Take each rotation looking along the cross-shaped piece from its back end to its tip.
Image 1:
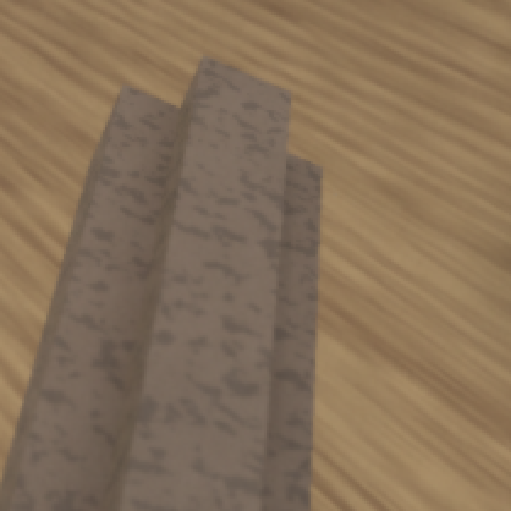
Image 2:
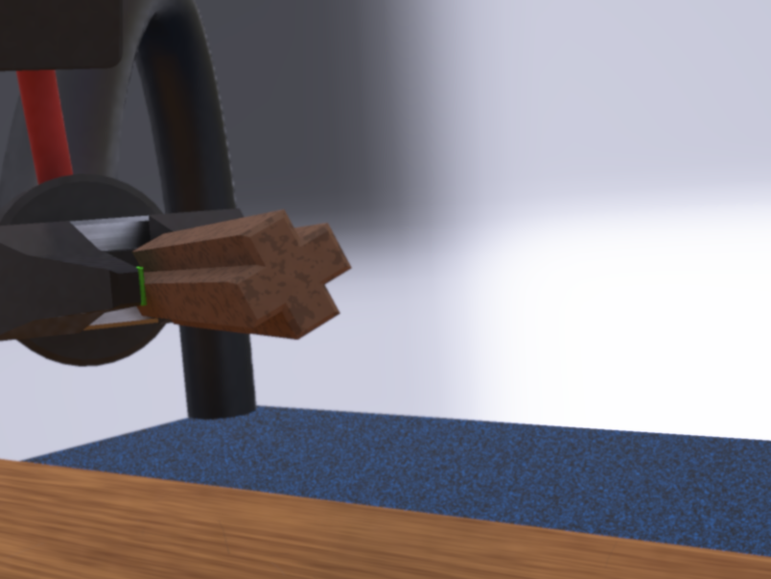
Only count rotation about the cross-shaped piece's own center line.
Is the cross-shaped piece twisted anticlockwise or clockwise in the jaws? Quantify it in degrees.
24 deg clockwise
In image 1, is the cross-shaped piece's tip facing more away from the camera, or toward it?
away
